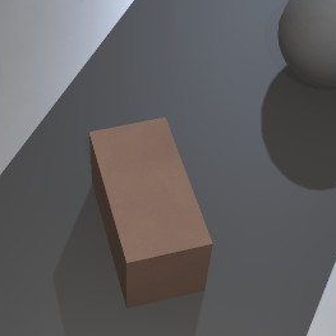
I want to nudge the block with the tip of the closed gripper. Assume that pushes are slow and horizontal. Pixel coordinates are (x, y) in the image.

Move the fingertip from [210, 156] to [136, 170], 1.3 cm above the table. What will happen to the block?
It slides, and turns counterclockwise by about 35° (seen from above).
